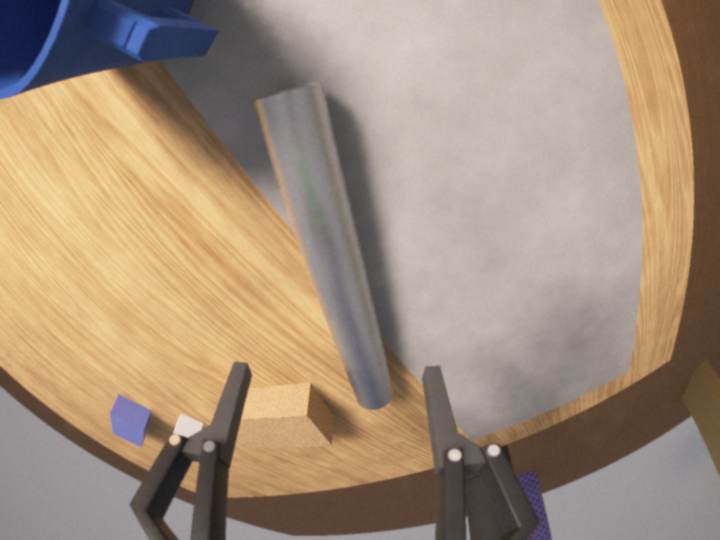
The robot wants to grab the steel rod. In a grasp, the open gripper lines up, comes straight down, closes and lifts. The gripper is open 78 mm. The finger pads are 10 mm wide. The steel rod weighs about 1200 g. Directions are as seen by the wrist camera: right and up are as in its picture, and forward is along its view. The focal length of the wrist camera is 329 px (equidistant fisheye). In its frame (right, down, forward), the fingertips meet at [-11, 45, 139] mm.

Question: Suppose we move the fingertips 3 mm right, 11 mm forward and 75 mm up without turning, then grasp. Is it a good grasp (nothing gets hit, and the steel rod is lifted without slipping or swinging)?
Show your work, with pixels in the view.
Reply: Open fingertips: [261, 206] and [426, 207]
Their height above the table: 16 mm
Way in: clear.
The fingers overlap it by 14 mm from their tips.
Width at the pads: 31 mm
Once gripped, the pads press on it about 10° from head-on.
Weight: about 1200 g
Center of mass: [343, 290], 53 mm horizontally from the middle of where it's gripped
That's more twist than the pads can resist.
Answer: No.
